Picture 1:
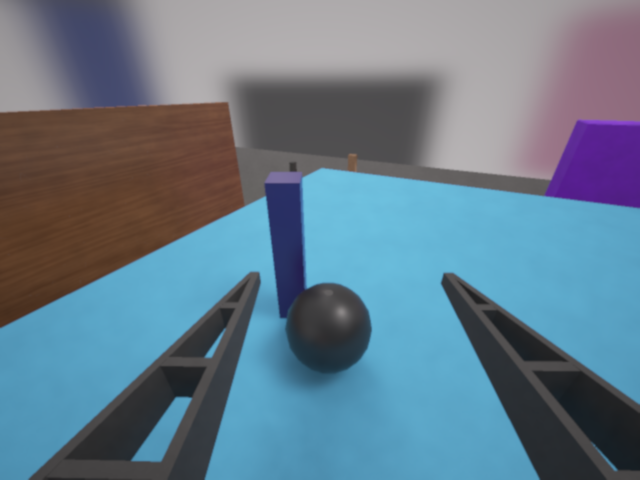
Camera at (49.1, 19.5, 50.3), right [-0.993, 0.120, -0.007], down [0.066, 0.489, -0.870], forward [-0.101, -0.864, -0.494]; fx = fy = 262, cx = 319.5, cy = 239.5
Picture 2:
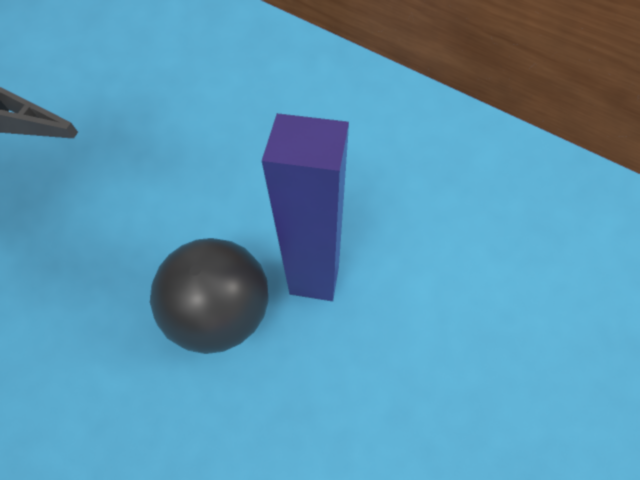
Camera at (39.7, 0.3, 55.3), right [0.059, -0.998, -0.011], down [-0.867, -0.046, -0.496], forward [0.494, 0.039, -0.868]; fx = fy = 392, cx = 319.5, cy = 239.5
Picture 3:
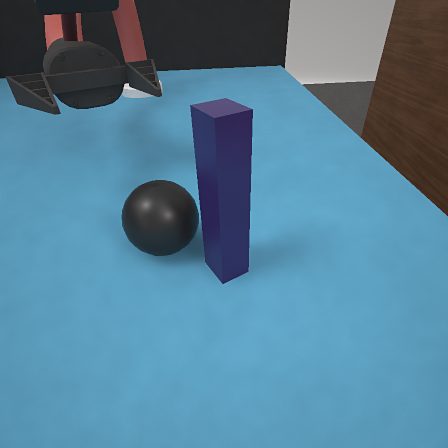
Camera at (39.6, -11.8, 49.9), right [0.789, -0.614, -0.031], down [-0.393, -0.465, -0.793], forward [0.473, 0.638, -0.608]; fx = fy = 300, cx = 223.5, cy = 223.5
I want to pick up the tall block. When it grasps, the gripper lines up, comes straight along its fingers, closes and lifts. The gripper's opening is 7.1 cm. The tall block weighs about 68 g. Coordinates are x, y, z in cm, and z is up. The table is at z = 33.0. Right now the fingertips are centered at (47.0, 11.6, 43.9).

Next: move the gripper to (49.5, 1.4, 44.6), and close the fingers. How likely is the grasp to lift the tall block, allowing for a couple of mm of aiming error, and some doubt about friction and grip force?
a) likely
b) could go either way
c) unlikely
a
